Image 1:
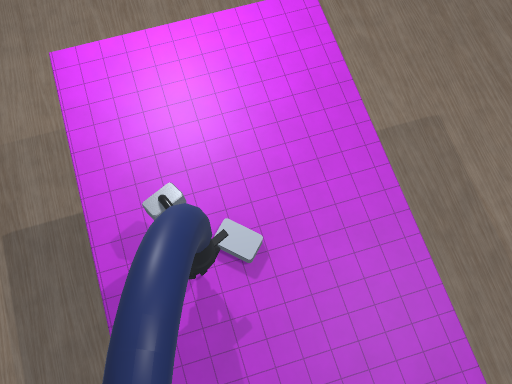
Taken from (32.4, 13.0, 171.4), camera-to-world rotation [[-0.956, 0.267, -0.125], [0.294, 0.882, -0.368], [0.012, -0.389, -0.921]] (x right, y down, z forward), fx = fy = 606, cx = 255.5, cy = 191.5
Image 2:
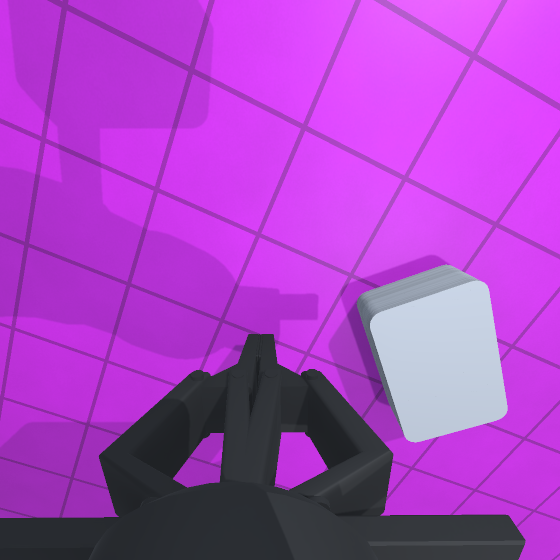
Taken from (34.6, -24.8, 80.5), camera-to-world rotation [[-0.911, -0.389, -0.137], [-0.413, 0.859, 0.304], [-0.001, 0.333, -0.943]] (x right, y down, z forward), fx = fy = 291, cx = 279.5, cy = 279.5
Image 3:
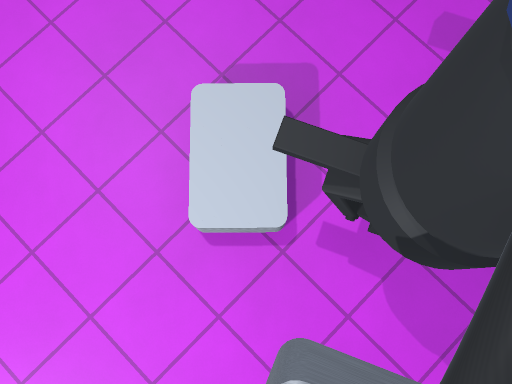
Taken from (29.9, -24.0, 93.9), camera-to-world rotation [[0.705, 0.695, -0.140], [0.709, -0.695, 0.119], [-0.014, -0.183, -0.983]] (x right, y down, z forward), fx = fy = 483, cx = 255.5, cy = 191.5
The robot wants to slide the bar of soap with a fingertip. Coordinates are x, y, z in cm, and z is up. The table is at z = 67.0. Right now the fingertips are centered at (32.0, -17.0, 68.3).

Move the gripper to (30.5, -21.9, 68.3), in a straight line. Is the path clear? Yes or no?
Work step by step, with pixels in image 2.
Path of the gripper's tip: (261, 353) to (337, 279)
Height above the table: 1.3 cm to 1.3 cm
Nothing is in the way.
Answer: Yes

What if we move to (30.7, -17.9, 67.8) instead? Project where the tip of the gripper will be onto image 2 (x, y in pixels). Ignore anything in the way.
(293, 342)

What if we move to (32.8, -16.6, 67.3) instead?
(245, 342)

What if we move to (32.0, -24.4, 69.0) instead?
(335, 214)

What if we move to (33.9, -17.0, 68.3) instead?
(225, 339)
